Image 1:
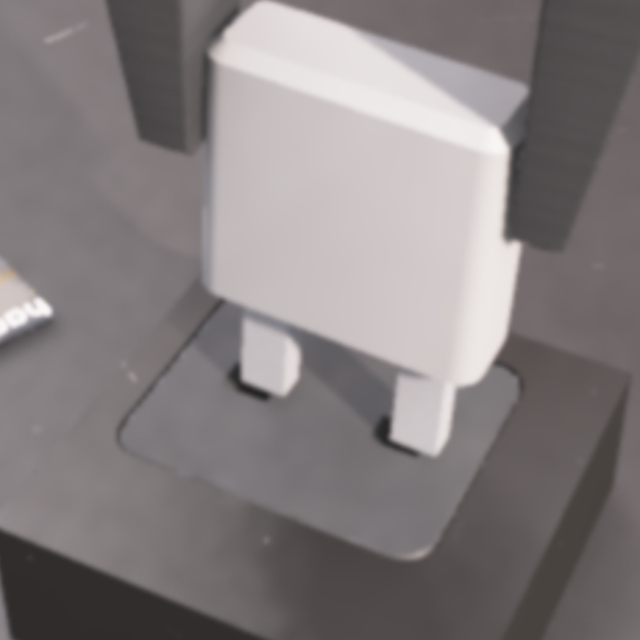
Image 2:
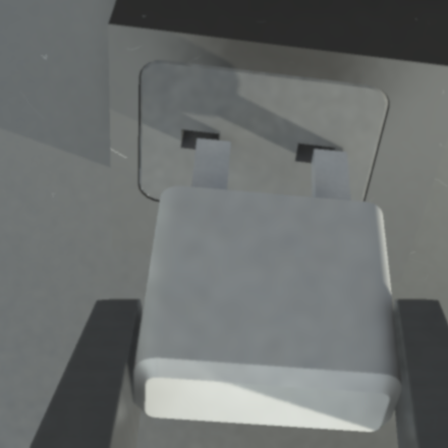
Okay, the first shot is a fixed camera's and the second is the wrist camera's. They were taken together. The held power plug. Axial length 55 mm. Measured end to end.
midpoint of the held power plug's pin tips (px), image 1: [343, 410]
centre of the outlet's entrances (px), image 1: [324, 408]
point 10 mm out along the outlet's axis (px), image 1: [324, 354]
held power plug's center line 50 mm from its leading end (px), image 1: [371, 101]
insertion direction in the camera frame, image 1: [-0.05, 0.80, 0.60]
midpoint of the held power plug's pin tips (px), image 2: [271, 151]
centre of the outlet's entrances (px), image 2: [257, 147]
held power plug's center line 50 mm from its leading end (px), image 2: [267, 373]
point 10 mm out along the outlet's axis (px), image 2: [253, 185]
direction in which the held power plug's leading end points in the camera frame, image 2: [0.00, -0.66, 0.75]
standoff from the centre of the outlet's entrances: 1 mm
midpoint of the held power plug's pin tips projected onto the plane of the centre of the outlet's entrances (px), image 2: [271, 148]
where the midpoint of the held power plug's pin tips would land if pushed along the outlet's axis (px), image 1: [343, 414]
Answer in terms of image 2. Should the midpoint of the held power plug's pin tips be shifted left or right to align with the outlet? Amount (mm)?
left, 3 mm
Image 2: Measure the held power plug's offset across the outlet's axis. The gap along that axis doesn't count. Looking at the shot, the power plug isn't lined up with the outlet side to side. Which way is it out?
Right
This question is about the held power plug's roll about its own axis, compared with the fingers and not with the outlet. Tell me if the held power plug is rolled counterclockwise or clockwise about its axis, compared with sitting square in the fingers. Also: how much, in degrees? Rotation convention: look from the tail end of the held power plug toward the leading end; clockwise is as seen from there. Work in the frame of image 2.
clockwise, 7°
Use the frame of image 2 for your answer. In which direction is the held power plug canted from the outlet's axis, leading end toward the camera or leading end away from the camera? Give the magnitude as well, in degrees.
away, 2°
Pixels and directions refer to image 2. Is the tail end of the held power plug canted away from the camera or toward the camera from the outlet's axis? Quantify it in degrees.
toward, 2°
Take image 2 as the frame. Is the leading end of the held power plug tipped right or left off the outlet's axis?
left
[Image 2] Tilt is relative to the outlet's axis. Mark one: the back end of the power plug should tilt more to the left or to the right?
left
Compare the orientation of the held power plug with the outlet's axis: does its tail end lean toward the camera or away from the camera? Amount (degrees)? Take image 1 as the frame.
away, 1°
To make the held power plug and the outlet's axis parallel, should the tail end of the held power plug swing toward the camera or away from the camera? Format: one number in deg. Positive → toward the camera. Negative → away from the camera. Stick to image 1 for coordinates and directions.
1
